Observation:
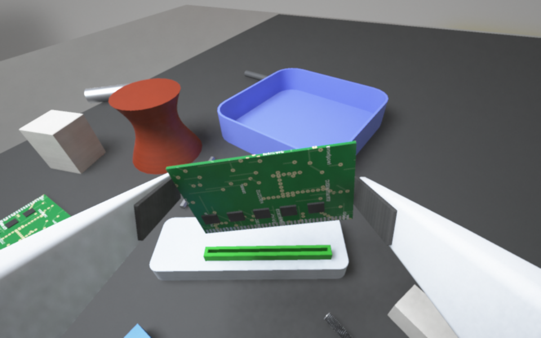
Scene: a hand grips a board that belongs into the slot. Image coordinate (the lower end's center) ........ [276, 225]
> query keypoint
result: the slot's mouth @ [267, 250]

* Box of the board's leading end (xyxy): [208, 217, 349, 233]
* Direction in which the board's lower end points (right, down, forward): [0.18, 0.72, 0.67]
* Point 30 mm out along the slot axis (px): [265, 224]
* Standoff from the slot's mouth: 42.7 mm
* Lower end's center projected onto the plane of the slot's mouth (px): [277, 263]
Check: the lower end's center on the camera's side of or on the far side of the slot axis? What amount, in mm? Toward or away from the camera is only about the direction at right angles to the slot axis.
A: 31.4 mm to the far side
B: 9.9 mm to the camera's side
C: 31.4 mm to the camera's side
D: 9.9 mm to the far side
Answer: B
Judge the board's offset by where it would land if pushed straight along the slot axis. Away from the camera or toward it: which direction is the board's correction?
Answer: Away from the camera.
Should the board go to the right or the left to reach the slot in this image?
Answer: The left
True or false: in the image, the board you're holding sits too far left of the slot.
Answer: False
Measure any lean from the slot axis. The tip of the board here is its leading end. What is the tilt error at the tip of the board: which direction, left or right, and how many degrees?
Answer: Right, 8°
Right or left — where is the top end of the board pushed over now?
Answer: It is pushed over to the left.
